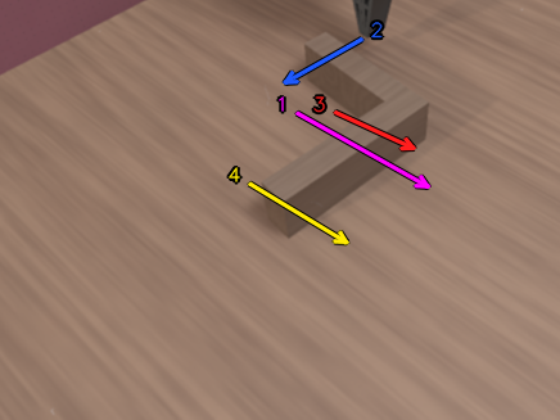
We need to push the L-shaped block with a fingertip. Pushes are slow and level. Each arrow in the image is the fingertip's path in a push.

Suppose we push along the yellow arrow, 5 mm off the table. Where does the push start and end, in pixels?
From (250, 184) to (346, 242)

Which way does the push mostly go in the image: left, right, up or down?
right

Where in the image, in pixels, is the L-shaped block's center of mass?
(352, 125)

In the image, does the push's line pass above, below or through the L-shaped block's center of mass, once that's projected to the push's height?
Below it

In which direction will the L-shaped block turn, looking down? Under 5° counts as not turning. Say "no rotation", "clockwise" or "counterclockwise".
counterclockwise
